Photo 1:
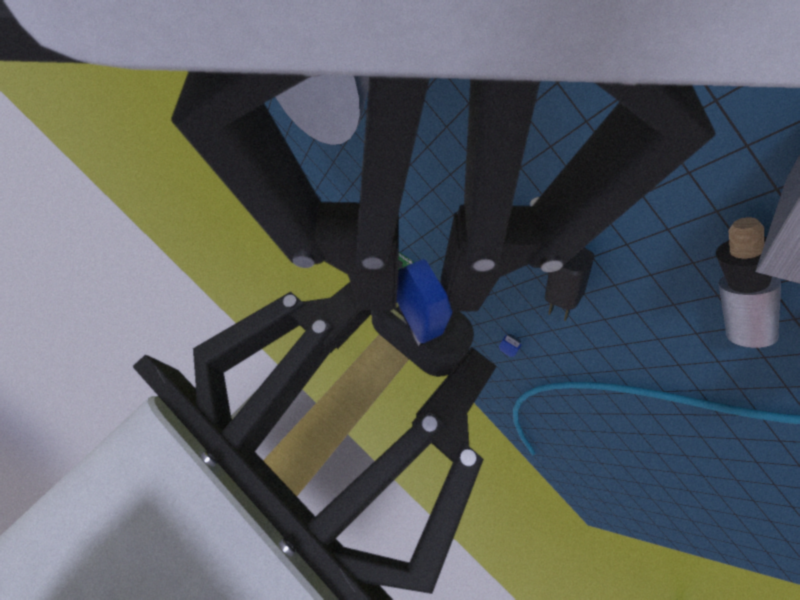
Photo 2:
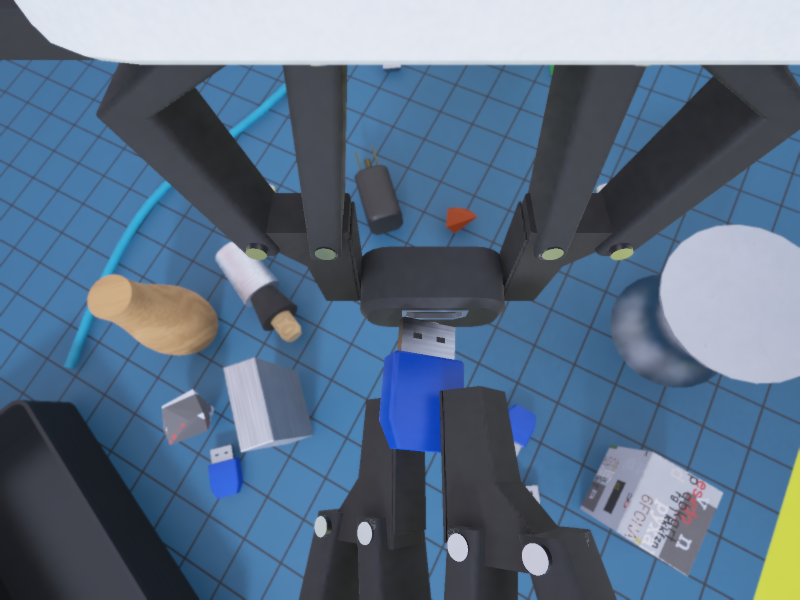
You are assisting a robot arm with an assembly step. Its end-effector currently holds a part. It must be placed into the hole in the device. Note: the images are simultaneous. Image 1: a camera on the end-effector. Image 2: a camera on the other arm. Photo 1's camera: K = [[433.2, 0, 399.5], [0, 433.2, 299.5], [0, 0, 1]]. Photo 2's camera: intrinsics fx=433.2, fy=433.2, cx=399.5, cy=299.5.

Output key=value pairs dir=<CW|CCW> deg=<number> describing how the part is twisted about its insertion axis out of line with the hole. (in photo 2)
dir=CW deg=21.7
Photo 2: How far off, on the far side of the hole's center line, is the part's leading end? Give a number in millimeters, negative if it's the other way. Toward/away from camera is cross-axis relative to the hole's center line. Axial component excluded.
-3.6
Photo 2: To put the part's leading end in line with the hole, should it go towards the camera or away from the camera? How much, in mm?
3.6 mm away
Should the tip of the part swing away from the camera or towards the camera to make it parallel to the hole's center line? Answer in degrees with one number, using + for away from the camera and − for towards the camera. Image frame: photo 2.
-1.0
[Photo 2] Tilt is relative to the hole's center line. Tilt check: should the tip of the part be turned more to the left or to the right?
left
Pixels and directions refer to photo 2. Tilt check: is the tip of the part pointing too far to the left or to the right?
right
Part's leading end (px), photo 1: (414, 324)
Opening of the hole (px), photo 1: (415, 317)
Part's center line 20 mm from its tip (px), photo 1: (422, 298)
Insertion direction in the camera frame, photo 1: [-0.03, 0.48, 0.88]
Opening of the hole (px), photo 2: (434, 314)
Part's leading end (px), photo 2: (426, 323)
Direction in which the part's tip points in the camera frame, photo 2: [0.07, -0.93, 0.36]
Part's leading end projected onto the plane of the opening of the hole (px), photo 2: (425, 310)
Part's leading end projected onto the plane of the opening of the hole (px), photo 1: (414, 329)
